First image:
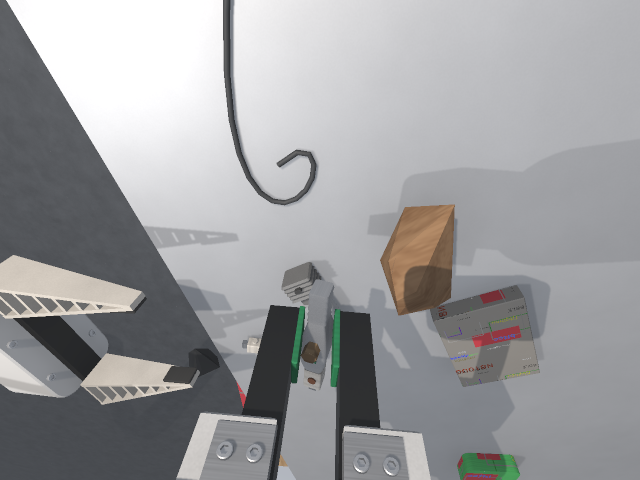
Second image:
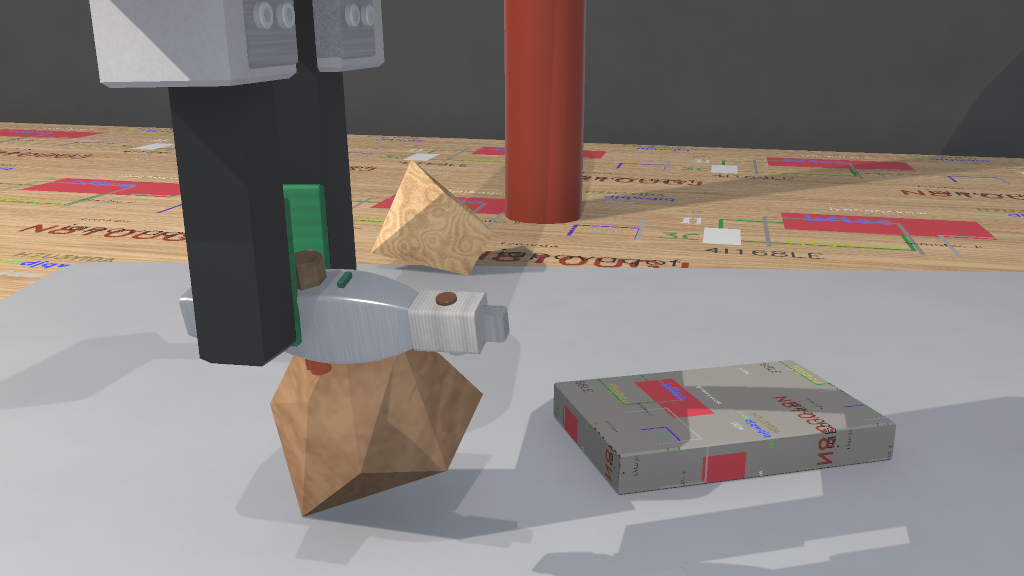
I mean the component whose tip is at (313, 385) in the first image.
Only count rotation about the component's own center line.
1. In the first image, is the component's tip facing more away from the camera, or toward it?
Away

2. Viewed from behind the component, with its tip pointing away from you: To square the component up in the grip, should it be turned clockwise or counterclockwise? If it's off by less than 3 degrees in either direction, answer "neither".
Counterclockwise
